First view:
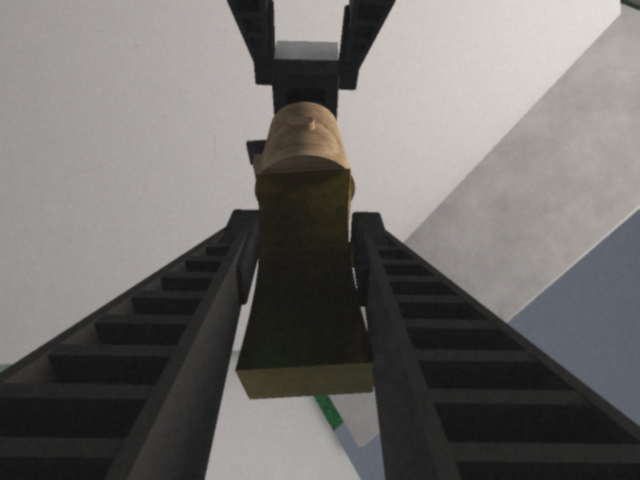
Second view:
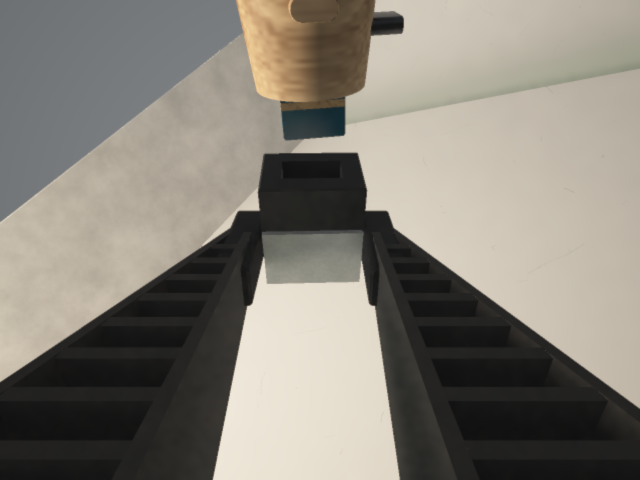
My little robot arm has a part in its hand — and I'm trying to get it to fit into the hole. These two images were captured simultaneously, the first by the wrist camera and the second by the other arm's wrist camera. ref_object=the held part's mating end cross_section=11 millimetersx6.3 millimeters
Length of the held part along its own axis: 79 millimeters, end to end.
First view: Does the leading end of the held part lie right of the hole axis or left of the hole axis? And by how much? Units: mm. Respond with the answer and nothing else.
Left, 0.3 mm

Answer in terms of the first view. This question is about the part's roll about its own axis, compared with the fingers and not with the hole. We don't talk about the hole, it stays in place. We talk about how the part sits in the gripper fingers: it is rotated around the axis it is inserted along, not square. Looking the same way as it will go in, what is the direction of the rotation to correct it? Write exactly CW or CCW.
CW

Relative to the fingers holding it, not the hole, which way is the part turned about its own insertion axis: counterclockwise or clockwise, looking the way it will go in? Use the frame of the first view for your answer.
Counterclockwise

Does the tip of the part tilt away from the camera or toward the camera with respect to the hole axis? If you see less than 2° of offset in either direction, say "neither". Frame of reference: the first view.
neither

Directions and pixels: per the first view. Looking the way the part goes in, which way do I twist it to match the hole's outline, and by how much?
Clockwise, 4°

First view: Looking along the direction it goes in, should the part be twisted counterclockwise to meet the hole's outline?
No.

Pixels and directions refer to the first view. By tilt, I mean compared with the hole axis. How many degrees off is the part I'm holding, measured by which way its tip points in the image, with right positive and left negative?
-2°

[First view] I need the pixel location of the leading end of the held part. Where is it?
(303, 112)

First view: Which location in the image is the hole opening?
(305, 99)

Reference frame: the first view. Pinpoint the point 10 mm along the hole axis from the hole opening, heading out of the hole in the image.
(304, 117)

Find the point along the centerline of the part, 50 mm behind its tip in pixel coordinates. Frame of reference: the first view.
(306, 244)

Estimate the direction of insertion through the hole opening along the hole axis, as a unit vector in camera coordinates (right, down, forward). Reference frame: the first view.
[0.00, -0.74, 0.68]

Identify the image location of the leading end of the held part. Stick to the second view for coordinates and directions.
(313, 131)

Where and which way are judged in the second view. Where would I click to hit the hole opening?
(311, 169)

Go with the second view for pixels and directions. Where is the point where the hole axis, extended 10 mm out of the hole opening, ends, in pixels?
(311, 119)

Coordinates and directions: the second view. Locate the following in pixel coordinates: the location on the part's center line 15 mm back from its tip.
(308, 43)

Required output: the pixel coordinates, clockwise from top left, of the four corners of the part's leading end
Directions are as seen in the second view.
(284, 128), (338, 123), (343, 135), (285, 140)

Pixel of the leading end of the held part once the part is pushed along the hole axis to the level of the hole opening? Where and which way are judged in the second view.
(313, 169)

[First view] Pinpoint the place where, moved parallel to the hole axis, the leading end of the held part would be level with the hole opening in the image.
(304, 99)
